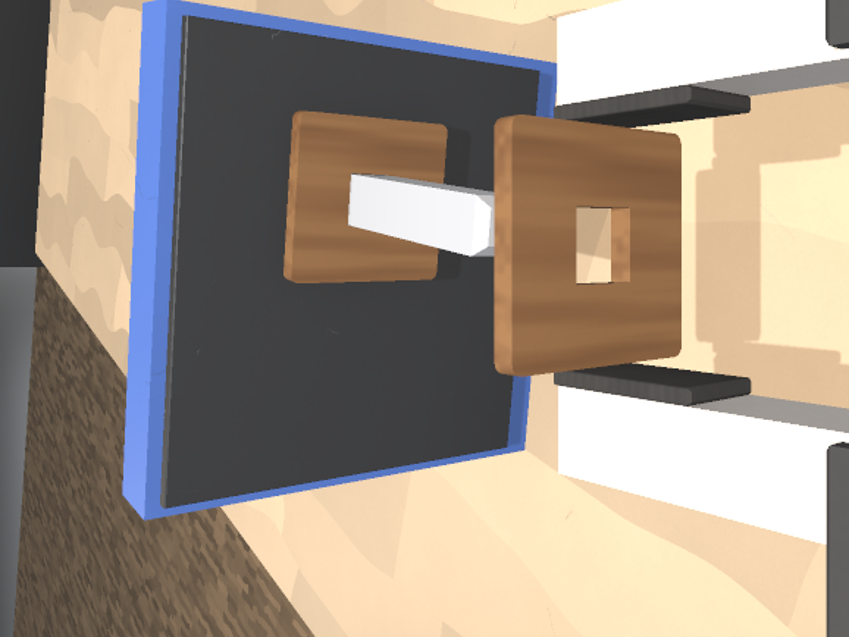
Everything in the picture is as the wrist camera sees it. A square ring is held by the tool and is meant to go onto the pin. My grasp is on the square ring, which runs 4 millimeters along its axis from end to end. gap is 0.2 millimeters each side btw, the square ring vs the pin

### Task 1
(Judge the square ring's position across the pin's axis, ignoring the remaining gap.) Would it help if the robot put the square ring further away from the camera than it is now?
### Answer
Yes
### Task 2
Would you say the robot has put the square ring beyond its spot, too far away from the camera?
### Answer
No
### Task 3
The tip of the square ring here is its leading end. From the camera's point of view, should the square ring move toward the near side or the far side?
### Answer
Toward the far side.
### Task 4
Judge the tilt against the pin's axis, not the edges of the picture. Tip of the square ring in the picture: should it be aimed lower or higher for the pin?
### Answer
higher
